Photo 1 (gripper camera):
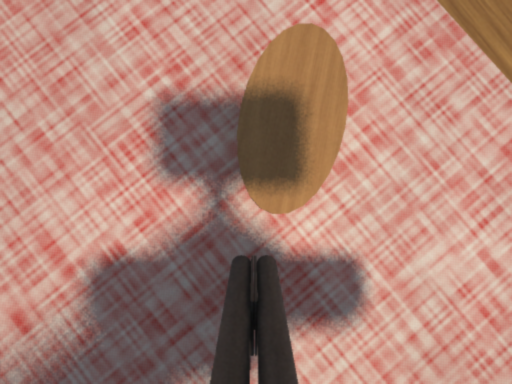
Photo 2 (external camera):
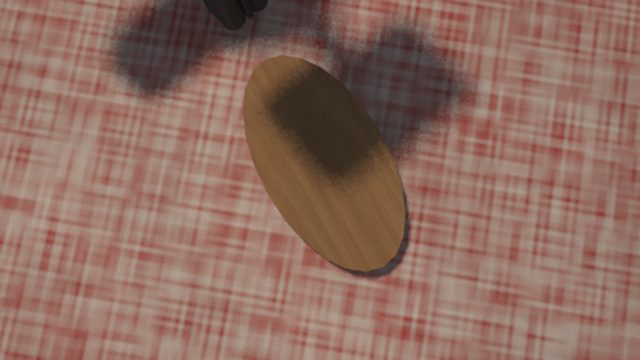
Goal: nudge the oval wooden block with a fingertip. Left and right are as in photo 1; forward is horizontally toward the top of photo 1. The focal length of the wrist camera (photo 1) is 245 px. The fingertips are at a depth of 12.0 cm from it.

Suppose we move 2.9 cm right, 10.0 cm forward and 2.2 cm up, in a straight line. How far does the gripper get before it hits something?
About 2.2 cm
